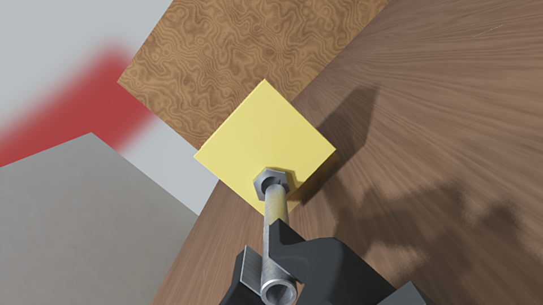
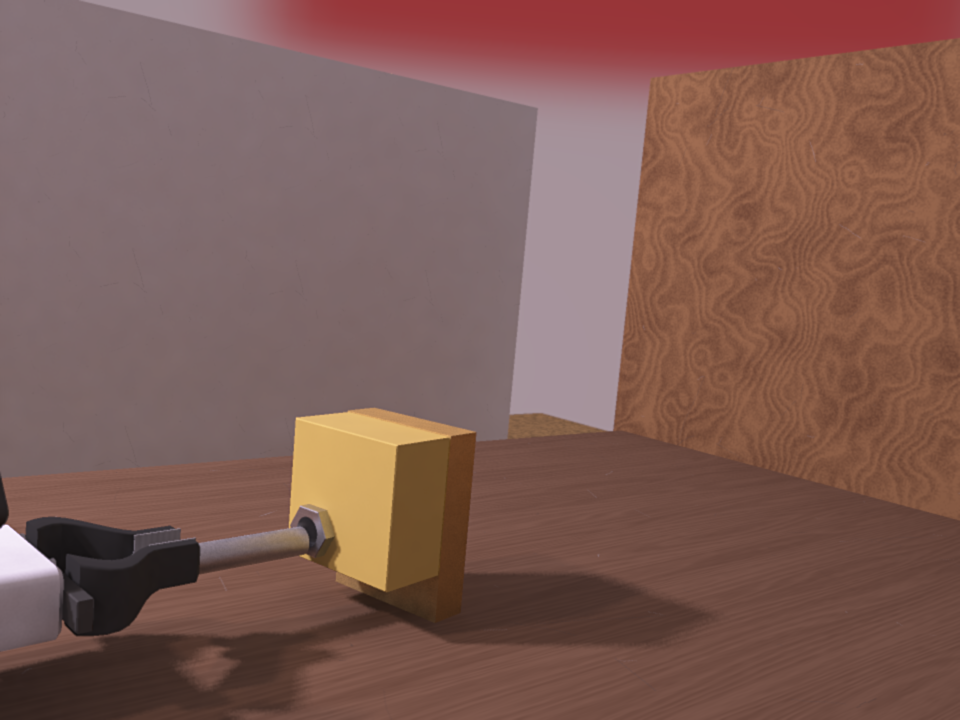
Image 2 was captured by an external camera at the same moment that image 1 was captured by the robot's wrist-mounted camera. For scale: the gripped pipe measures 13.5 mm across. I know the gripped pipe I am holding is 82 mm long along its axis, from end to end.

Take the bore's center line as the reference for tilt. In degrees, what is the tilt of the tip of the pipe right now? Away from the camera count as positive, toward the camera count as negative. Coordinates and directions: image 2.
-7°

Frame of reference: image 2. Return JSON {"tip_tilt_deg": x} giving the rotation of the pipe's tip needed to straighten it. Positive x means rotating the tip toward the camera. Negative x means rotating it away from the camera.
{"tip_tilt_deg": -7}

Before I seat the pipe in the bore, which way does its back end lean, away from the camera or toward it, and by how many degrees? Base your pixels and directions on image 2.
Away from the camera, by 7 degrees.

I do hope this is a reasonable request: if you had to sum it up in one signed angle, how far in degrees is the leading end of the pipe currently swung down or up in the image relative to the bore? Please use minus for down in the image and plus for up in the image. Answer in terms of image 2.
-3°

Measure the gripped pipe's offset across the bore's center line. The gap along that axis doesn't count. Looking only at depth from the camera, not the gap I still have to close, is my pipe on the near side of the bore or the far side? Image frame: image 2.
It's on the far side.

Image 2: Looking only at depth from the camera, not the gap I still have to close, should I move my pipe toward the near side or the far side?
Toward the near side.

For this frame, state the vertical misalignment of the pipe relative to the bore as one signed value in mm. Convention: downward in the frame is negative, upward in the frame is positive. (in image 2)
-3.5 mm

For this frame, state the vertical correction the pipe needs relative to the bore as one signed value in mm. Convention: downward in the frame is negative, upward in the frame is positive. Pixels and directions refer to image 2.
+3.5 mm

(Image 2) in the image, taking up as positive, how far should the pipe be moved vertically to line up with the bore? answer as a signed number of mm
+3.5 mm
